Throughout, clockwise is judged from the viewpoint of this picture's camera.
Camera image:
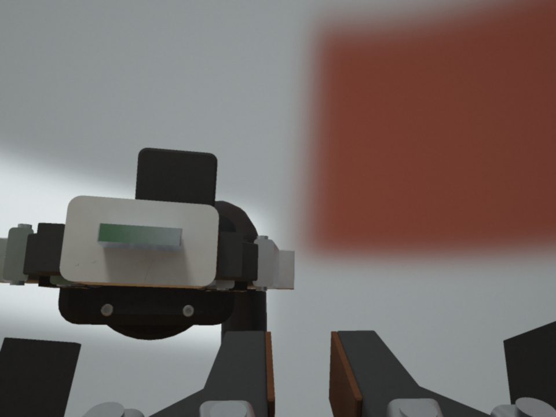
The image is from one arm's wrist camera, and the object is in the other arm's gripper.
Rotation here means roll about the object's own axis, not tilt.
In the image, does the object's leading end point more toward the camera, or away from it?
toward
